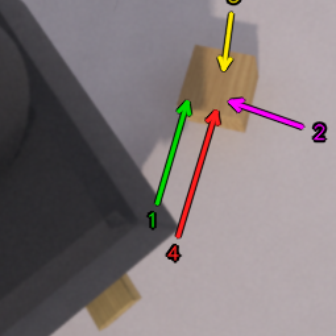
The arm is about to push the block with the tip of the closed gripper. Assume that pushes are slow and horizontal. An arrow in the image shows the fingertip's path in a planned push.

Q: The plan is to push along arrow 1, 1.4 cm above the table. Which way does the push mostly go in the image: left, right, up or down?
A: up

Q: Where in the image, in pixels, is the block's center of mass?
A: [220, 89]

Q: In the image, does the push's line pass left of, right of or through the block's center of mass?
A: Left of it

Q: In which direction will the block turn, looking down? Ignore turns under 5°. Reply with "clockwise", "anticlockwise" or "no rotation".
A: clockwise
